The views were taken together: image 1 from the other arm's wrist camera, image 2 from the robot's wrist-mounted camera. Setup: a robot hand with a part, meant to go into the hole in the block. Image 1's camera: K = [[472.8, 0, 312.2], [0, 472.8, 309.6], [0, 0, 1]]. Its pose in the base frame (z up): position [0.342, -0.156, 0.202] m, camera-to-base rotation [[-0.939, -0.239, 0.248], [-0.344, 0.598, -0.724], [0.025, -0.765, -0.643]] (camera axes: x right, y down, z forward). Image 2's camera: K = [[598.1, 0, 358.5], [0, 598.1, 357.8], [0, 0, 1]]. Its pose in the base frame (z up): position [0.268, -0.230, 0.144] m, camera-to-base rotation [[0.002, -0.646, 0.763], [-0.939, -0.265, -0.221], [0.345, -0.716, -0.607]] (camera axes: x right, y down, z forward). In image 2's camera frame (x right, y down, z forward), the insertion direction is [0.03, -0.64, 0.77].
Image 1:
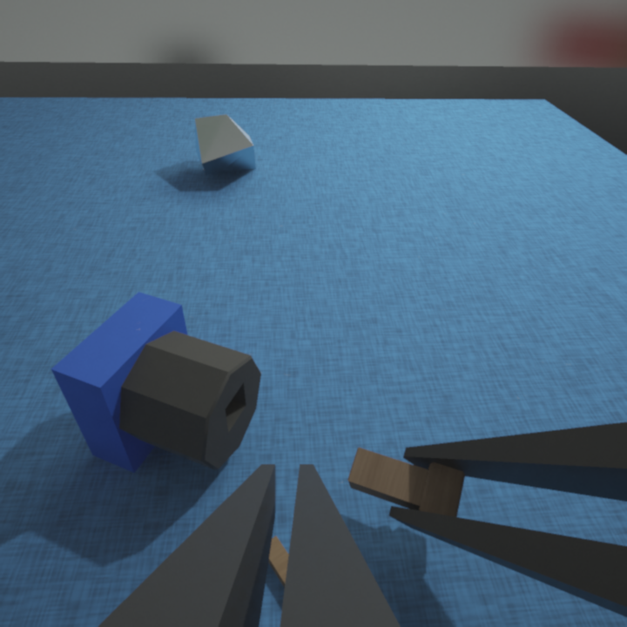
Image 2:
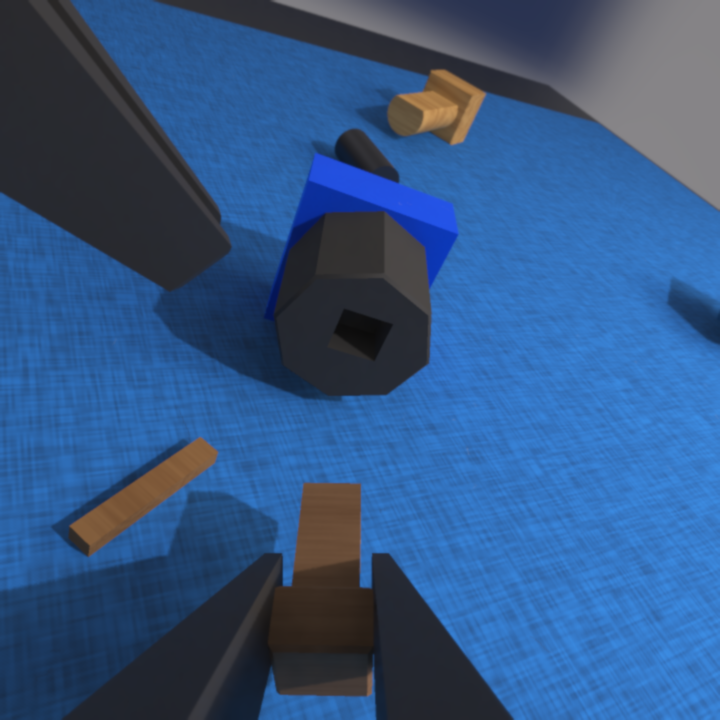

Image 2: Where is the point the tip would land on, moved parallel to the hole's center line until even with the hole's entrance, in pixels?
(344, 359)
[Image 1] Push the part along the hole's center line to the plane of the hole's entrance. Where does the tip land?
(236, 424)
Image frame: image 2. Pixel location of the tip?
(333, 500)
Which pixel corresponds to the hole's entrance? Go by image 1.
(236, 407)
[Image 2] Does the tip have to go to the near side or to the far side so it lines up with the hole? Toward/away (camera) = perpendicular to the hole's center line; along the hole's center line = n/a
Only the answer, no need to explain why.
Near side
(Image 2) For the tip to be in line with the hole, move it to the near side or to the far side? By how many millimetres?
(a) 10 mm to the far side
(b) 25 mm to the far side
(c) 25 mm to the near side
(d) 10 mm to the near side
d
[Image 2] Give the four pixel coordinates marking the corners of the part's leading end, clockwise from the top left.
(305, 482), (359, 483), (359, 517), (308, 516)
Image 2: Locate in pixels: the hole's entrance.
(359, 335)
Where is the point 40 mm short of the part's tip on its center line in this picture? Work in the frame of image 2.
(322, 661)
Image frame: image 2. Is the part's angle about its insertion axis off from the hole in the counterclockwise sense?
Yes.
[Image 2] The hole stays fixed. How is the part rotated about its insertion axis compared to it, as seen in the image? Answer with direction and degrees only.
counterclockwise 20 degrees
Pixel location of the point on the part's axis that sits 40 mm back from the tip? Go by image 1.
(450, 500)
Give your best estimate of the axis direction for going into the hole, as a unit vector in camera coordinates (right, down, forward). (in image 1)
[-0.93, -0.26, 0.27]
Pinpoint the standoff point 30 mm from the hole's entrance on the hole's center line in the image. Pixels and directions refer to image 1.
(299, 429)
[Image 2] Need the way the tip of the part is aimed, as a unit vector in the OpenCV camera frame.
[0.02, -0.61, 0.79]
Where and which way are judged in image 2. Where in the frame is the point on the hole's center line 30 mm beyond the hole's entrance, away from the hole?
(356, 402)
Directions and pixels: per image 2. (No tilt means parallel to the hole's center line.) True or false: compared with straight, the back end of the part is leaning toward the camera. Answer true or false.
true
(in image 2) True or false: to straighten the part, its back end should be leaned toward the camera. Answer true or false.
false
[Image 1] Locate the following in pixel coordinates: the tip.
(353, 467)
